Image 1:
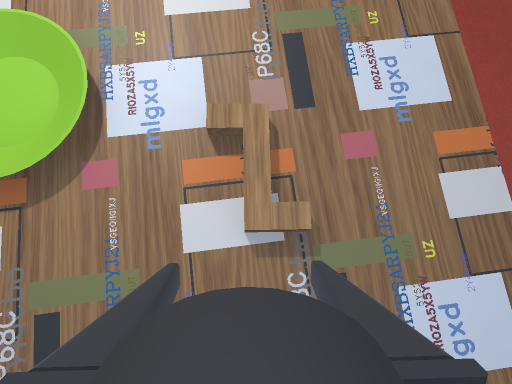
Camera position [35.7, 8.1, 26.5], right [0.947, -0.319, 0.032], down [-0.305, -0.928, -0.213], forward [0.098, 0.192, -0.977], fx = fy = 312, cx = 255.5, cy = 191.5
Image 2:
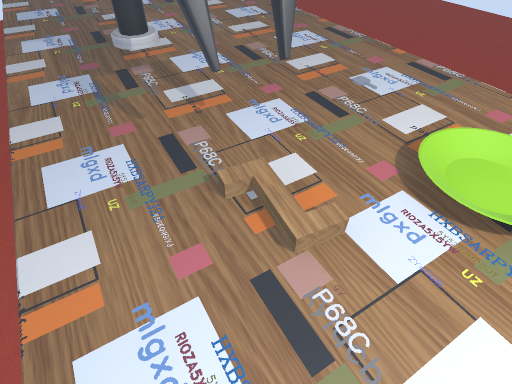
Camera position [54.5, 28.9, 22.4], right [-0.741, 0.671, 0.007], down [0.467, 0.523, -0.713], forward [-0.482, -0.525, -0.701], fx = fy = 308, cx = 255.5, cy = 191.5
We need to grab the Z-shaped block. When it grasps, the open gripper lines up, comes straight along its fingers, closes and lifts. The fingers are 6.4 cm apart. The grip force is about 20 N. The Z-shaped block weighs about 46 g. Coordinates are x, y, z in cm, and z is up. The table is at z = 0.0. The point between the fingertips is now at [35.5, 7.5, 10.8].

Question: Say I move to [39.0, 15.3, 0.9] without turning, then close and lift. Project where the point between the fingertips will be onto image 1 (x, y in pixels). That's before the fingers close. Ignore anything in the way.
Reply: [255, 165]

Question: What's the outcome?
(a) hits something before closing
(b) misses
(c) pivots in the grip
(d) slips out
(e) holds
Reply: e

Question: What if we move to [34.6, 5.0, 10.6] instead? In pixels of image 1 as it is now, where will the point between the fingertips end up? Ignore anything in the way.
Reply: [244, 330]

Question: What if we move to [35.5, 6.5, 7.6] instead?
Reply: [250, 286]

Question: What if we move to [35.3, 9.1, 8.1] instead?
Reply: [233, 244]

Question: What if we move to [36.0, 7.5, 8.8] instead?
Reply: [254, 268]

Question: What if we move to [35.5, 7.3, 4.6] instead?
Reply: [246, 271]

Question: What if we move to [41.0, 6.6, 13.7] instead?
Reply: [378, 253]

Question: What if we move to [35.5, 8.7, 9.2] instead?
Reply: [238, 250]

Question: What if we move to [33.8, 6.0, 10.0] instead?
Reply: [220, 311]
